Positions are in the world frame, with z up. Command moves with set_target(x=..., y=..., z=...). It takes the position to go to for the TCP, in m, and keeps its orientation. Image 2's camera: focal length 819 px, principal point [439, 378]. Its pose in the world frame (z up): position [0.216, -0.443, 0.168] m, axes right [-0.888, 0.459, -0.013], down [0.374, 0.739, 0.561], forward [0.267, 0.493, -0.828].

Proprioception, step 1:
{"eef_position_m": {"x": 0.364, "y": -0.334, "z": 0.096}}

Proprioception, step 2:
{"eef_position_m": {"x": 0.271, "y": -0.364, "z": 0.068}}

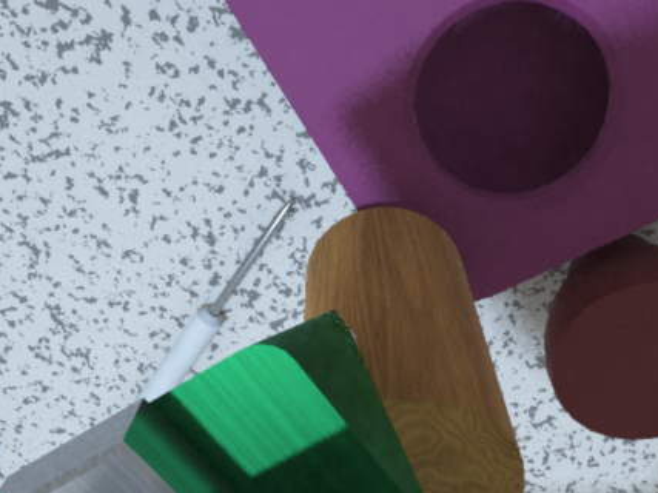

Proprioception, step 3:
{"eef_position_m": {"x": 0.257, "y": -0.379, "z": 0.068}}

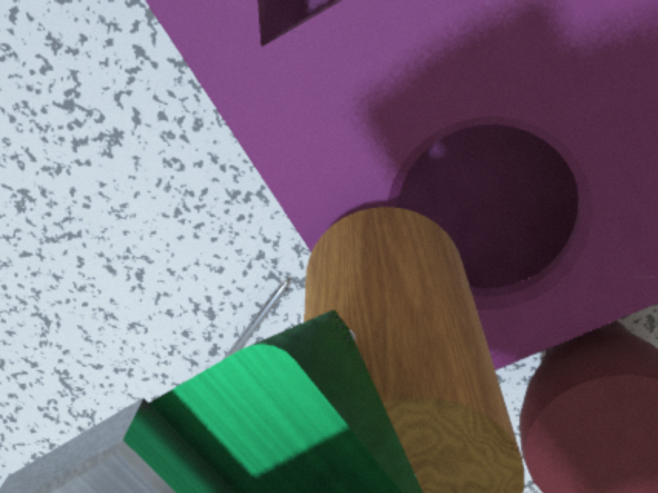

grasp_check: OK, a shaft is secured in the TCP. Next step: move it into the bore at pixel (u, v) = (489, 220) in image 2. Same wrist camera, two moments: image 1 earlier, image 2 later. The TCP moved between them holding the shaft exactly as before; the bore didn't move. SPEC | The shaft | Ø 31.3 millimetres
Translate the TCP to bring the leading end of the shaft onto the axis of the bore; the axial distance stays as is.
set_target(x=0.234, y=-0.380, z=0.068)
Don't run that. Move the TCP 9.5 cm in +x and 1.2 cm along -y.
set_target(x=0.352, y=-0.391, z=0.068)
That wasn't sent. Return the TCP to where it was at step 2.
set_target(x=0.271, y=-0.364, z=0.068)
